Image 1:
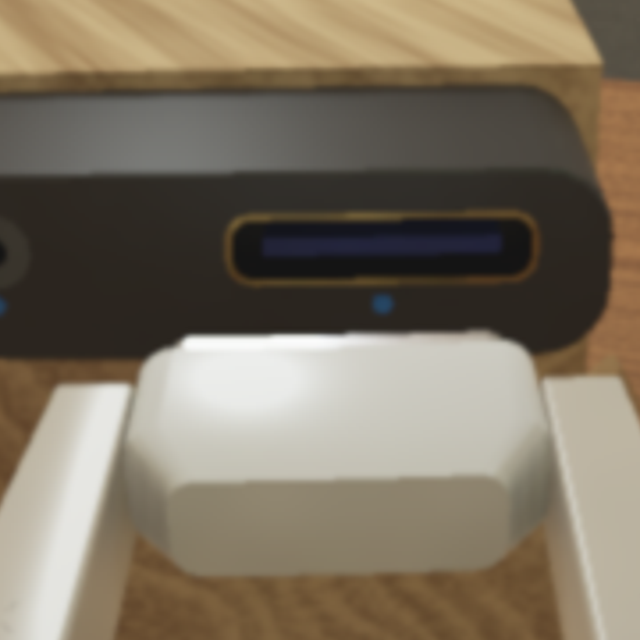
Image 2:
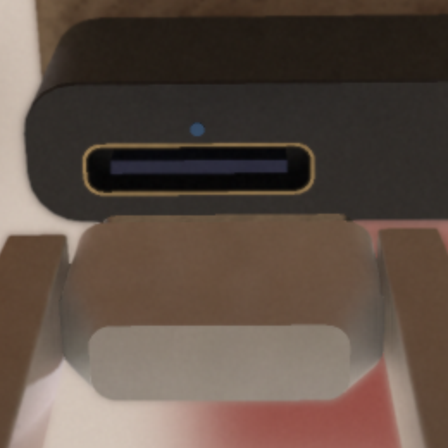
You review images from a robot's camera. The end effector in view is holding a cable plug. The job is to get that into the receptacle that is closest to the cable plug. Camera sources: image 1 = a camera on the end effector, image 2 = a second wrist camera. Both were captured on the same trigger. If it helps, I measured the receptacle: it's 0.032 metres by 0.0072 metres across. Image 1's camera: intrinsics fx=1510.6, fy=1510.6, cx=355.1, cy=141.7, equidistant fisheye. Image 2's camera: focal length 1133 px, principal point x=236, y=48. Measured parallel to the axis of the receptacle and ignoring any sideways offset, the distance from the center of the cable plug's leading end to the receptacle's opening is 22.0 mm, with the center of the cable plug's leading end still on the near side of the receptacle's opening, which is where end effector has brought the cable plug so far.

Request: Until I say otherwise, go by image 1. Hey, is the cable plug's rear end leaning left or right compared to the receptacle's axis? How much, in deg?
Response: 1° right
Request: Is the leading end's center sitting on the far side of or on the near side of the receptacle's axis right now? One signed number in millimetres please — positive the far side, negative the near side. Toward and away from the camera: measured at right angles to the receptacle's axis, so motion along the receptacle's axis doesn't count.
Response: 1.8
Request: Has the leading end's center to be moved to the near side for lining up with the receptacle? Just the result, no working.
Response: yes
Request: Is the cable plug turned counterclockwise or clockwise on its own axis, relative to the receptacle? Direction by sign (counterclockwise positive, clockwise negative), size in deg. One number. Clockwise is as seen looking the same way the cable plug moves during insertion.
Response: 0
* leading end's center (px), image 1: x=337, y=367
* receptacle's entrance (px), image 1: x=382, y=248
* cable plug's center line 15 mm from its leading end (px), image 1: x=337, y=455
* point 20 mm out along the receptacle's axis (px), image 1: x=385, y=339
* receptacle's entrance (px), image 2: x=198, y=169
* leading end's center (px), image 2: x=227, y=237
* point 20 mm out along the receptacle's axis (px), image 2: x=191, y=241
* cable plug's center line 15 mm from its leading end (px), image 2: x=223, y=306
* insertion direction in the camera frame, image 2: [0.01, -0.35, 0.93]
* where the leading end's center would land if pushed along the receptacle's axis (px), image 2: x=230, y=158
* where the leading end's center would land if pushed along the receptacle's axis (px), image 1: x=339, y=264
